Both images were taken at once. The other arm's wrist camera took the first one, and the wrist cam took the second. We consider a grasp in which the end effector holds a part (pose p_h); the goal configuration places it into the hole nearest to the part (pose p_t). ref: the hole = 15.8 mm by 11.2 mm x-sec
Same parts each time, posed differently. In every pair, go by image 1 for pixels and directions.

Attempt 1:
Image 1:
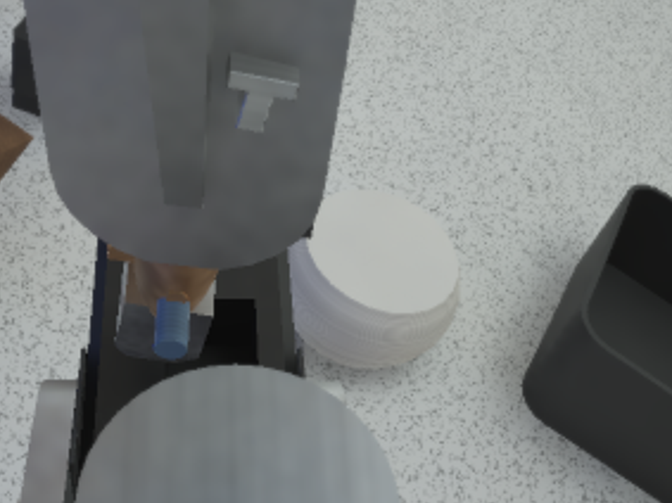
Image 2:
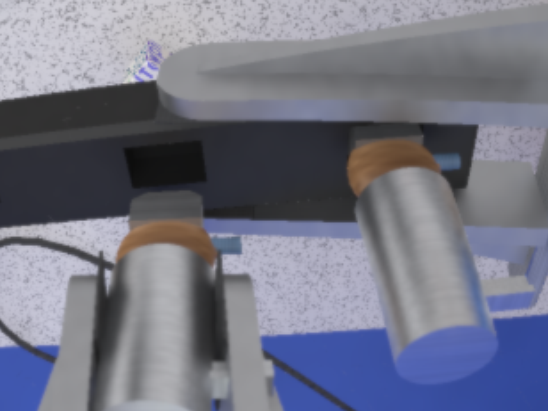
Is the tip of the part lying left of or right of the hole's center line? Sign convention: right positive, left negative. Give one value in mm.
-6.9

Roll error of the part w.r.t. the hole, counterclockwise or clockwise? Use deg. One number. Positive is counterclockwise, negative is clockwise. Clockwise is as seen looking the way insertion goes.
-2

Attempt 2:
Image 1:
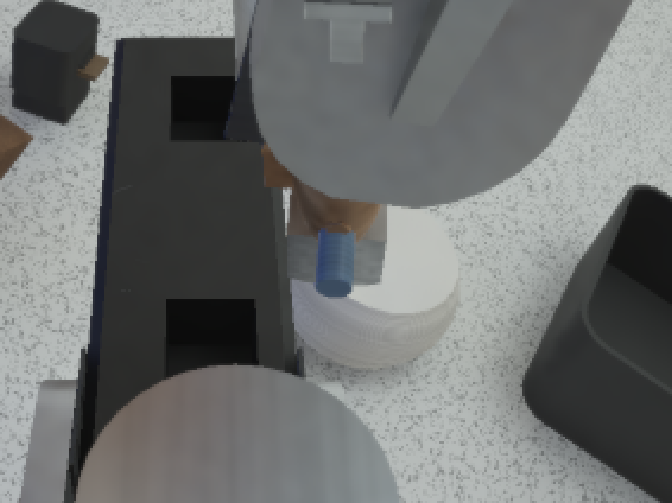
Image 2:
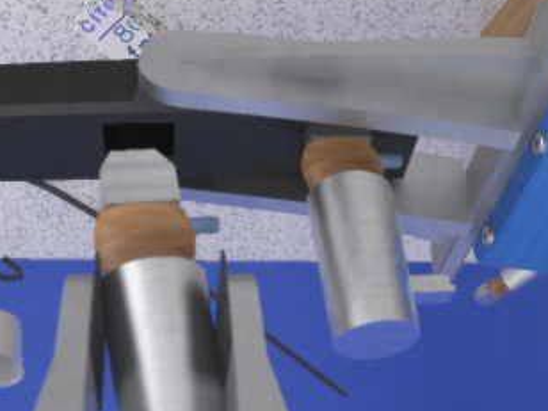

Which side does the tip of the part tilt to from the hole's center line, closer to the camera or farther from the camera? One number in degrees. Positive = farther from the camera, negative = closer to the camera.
9

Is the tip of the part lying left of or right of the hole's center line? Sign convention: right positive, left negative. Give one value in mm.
12.8

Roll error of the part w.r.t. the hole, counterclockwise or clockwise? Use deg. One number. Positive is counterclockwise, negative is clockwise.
-8

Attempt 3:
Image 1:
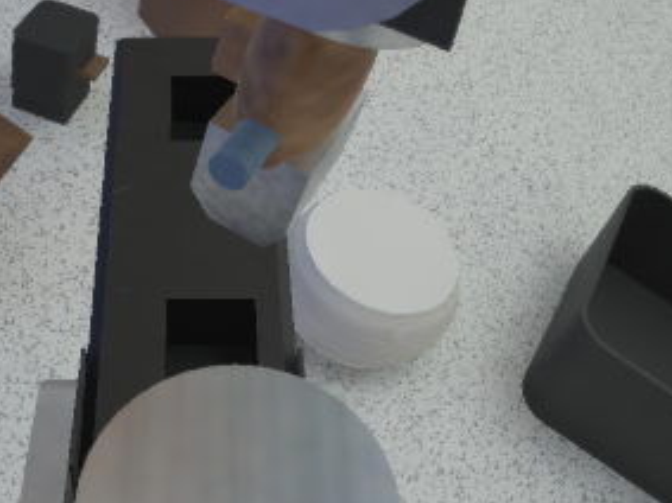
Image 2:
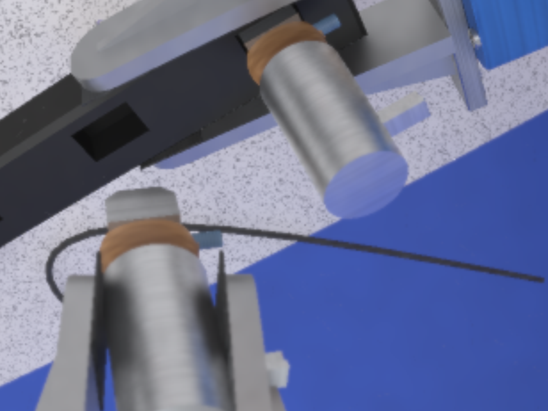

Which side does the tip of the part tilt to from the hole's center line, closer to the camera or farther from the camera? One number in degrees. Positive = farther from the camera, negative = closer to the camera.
1

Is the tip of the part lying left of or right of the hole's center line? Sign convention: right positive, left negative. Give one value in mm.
3.9

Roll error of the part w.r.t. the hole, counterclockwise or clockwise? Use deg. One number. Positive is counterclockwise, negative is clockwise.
-29

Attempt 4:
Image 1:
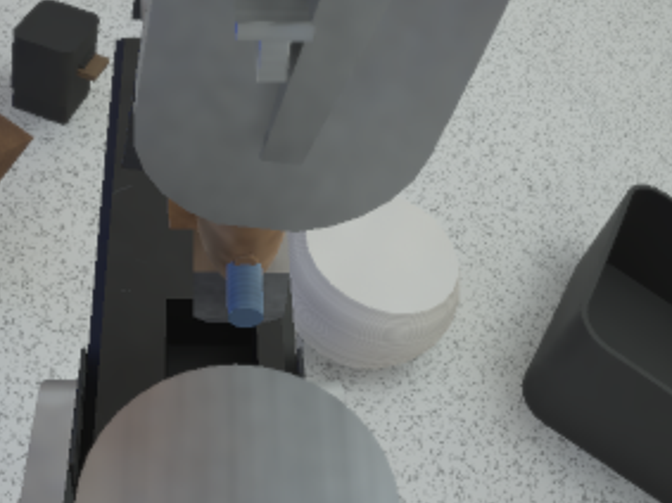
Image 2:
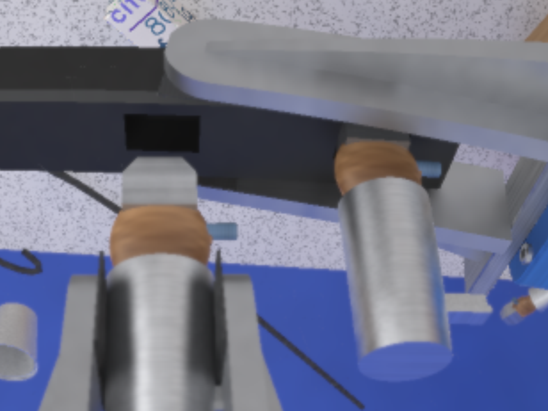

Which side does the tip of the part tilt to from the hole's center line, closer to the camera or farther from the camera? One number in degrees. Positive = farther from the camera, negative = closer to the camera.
4

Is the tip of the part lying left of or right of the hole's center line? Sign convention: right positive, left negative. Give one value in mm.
2.4

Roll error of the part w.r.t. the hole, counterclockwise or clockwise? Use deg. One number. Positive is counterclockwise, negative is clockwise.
0
